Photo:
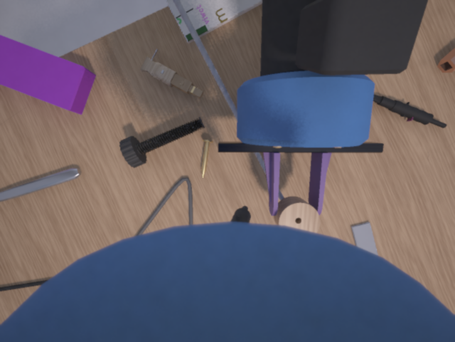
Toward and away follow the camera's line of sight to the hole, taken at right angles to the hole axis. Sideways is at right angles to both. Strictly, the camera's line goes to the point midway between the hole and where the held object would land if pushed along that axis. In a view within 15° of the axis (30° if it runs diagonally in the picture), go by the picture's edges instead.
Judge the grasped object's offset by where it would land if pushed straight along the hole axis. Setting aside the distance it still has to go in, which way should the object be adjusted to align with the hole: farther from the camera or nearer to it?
Farther
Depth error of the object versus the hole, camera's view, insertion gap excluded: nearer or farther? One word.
nearer
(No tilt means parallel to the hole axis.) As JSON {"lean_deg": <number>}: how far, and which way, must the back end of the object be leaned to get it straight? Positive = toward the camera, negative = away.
{"lean_deg": -5}
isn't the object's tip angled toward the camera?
no
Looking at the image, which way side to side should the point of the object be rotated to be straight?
Left
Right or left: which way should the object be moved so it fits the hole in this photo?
right
